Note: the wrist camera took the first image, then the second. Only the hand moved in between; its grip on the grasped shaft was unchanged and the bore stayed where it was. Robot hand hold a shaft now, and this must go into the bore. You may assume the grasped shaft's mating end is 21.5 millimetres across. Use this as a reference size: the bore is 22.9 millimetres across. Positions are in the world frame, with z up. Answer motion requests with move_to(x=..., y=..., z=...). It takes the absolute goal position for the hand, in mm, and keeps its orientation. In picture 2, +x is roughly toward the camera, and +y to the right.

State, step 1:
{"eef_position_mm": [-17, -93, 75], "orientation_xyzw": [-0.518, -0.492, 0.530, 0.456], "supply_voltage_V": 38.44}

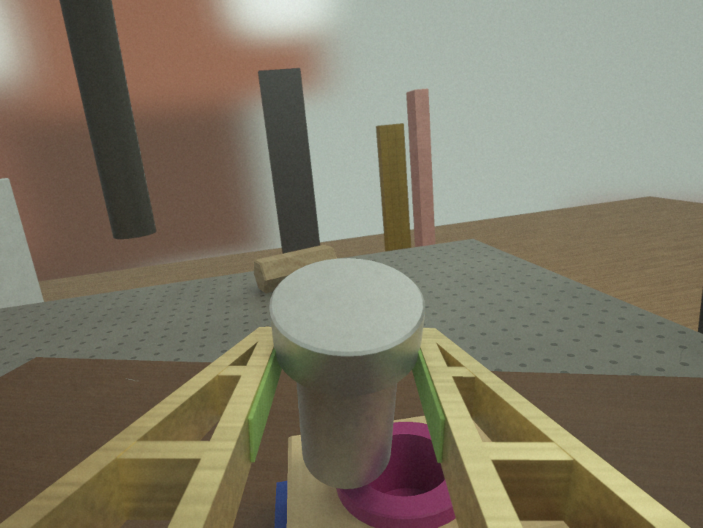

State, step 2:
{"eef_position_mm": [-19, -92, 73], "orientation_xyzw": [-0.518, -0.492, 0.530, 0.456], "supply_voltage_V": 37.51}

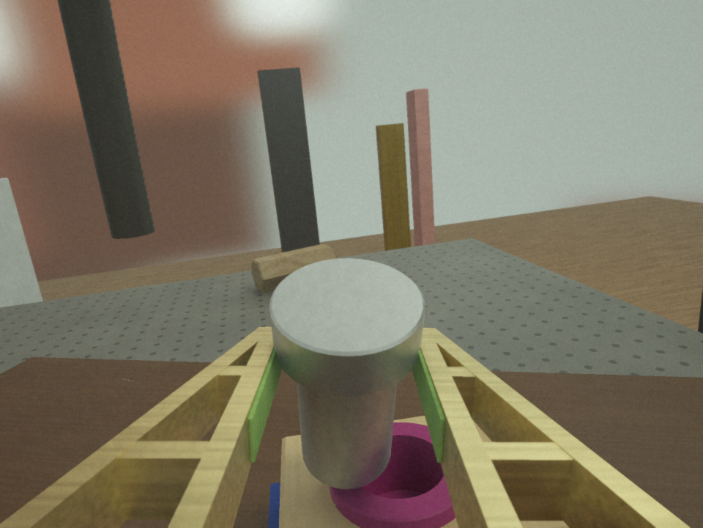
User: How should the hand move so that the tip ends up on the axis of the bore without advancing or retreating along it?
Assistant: move_to(x=-20, y=-80, z=73)
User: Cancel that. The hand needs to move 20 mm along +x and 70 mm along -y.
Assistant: move_to(x=1, y=-162, z=73)
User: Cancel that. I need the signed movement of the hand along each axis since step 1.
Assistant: [-2, 1, -2]
